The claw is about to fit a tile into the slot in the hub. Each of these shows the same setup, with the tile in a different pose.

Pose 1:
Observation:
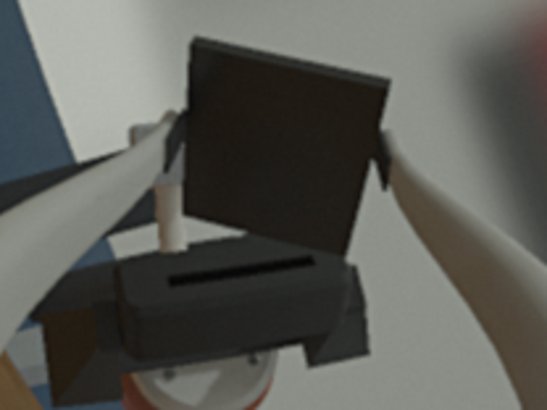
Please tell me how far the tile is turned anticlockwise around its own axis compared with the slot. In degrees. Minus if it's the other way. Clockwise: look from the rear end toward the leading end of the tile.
-30
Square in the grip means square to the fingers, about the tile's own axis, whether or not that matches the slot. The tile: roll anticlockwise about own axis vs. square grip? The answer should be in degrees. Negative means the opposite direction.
-10
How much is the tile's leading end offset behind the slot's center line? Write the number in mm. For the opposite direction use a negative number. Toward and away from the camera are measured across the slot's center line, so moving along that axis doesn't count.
-16.1
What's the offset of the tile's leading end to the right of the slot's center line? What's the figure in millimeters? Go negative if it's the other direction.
5.5

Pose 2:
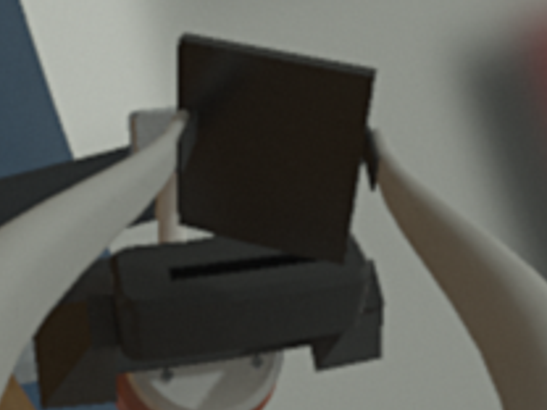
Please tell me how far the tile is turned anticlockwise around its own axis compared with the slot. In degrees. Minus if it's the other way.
-32
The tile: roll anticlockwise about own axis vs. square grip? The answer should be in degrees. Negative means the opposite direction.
-13
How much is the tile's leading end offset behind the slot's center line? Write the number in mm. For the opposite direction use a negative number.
-7.0
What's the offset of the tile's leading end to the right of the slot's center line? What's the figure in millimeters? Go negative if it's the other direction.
1.9
